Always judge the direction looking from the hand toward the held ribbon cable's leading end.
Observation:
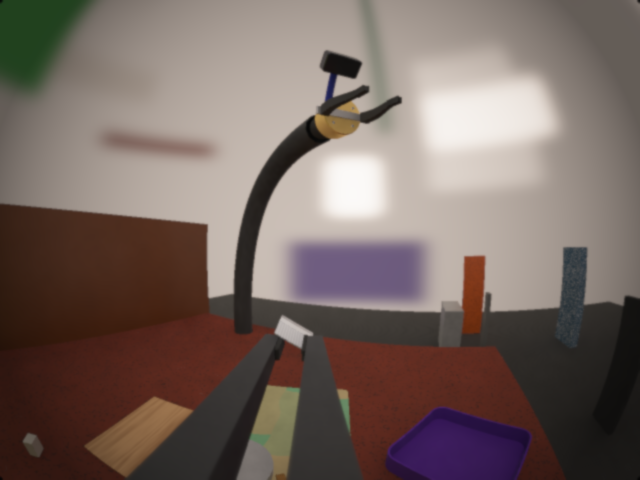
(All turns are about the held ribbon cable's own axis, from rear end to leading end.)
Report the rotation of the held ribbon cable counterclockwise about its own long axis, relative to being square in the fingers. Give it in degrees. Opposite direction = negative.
-32
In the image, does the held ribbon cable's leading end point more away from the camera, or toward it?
Away
